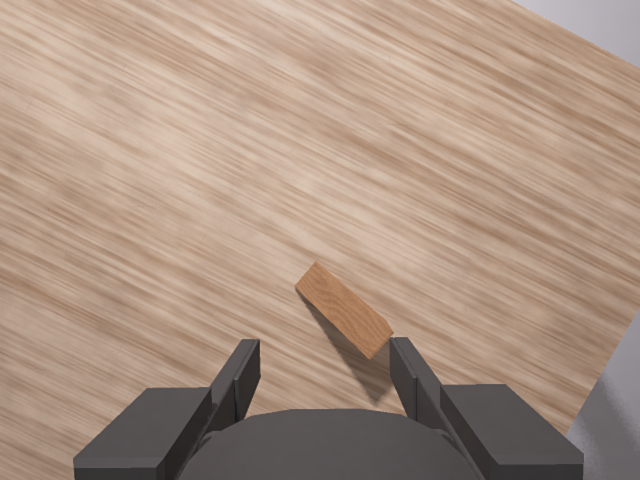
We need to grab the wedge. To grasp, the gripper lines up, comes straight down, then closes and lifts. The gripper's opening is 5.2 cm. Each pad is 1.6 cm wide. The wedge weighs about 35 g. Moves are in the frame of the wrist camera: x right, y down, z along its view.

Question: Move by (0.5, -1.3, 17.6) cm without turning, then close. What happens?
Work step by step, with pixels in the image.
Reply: Open fingertips: (300, 275) and (353, 275)
Their height above the table: 0.8 cm
Way in: clear.
The fingers overlap it by 0.5 cm from their tips.
They meet a corner or a slope.
That's too steep for friction to hold.
Answer: It slips out of the fingers as they lift.

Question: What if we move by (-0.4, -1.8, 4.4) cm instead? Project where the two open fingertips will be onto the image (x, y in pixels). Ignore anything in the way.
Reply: (268, 293) and (363, 292)

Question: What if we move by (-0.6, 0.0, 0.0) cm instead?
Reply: (245, 358) and (374, 356)
